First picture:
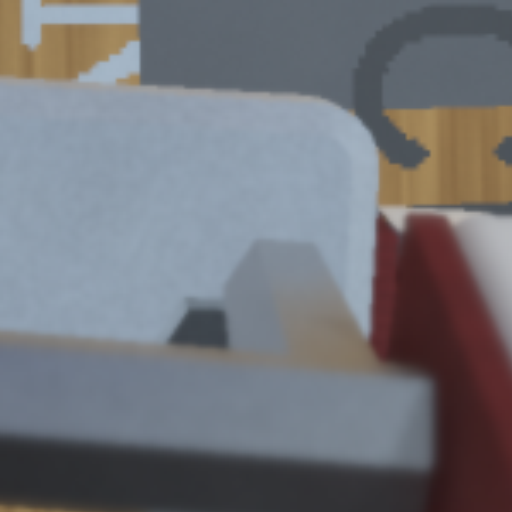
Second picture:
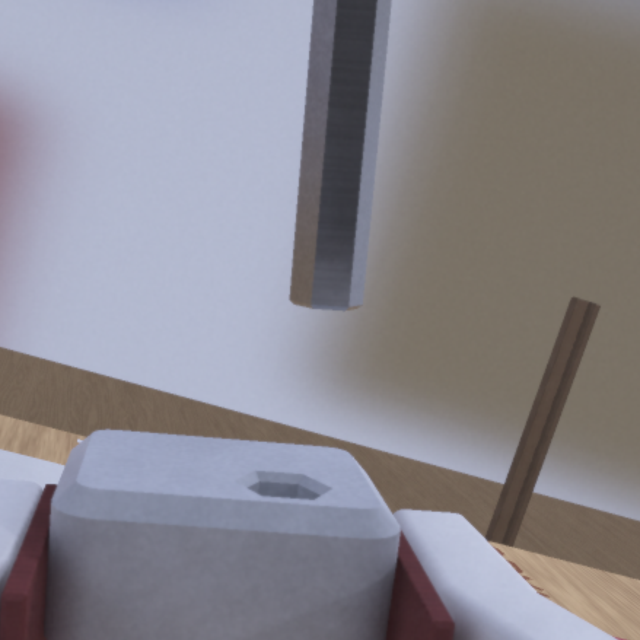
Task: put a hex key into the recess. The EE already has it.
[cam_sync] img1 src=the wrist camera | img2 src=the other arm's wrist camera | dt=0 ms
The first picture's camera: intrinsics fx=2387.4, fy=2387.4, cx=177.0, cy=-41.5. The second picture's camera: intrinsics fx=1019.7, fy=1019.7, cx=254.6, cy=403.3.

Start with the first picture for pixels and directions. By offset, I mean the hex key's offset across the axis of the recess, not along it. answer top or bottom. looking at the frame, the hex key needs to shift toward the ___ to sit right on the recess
bottom
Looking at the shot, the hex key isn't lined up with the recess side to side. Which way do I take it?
Left
